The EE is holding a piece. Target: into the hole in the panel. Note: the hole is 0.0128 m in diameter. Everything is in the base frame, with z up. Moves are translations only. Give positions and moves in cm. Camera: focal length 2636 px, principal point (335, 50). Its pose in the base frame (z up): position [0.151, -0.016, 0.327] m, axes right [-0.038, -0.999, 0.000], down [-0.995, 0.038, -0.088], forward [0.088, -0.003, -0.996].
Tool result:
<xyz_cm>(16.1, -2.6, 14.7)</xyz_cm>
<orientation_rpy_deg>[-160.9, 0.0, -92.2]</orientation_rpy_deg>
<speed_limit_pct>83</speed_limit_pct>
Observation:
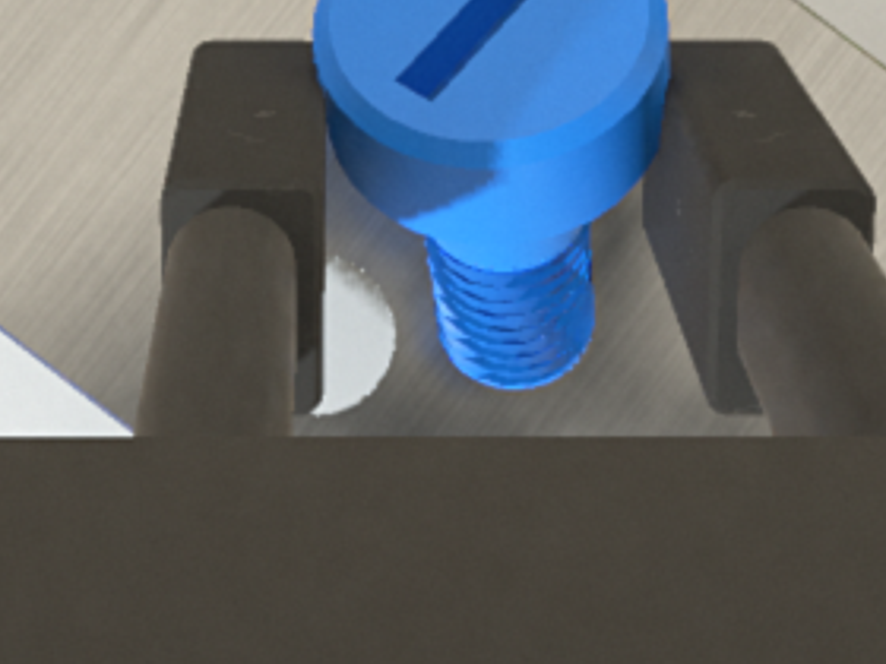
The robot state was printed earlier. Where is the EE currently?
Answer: (16.1, -2.6, 14.7)
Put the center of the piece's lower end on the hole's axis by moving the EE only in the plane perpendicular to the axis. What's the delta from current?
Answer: (-0.1, 1.5, 0.0)
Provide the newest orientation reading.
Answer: [-160.9, 0.0, -92.2]
